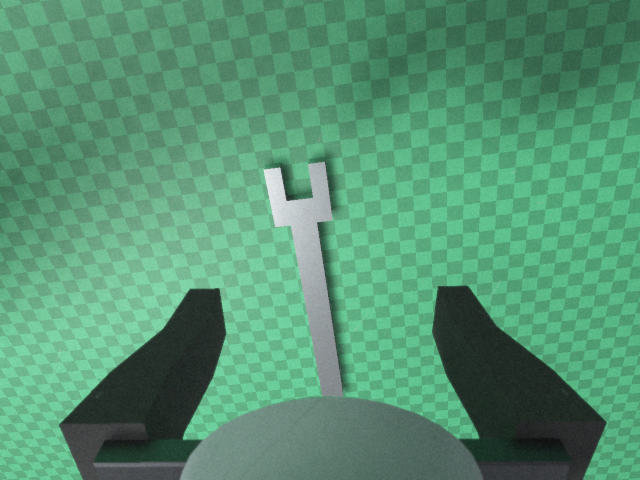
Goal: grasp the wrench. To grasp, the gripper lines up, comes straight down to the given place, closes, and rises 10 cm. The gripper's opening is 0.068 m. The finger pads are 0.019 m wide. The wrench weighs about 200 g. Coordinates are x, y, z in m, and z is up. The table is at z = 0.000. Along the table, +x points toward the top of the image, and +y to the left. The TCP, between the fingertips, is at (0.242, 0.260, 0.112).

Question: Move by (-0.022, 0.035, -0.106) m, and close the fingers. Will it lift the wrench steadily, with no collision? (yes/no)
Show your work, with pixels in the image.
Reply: Open fingertips: (204, 227) and (325, 225)
Their height above the table: 0.006 m
Way in: a finger hits the wrench at (325, 211).
Answer: no
